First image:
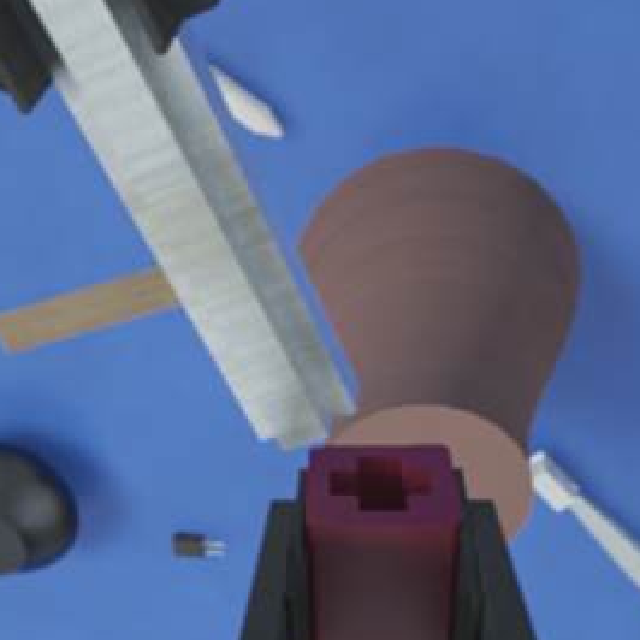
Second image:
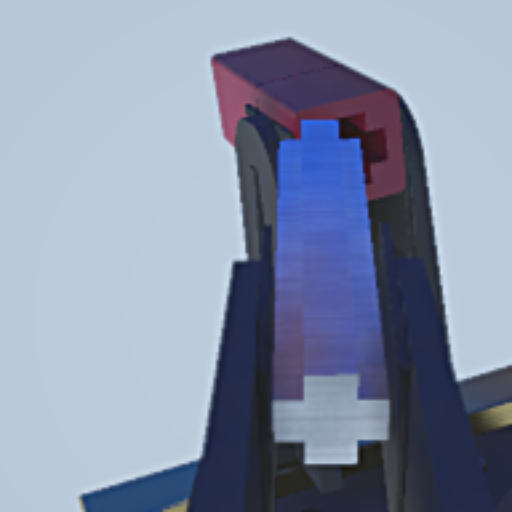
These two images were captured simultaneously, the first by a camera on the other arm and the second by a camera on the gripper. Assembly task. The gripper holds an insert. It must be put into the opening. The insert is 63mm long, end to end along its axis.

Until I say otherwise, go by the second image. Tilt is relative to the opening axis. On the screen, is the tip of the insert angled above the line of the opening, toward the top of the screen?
Yes

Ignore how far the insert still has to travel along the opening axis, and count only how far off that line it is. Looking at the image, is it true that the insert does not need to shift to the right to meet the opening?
No

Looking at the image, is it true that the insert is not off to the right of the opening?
Yes

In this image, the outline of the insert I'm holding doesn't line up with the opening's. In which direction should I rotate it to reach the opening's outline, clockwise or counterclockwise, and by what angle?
Counterclockwise, 5°.

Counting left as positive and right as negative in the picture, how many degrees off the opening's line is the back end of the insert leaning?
20°

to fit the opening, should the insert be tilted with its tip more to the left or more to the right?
left

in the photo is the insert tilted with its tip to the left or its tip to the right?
right

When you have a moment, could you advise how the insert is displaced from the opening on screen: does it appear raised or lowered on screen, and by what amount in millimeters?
Raised, 2 mm
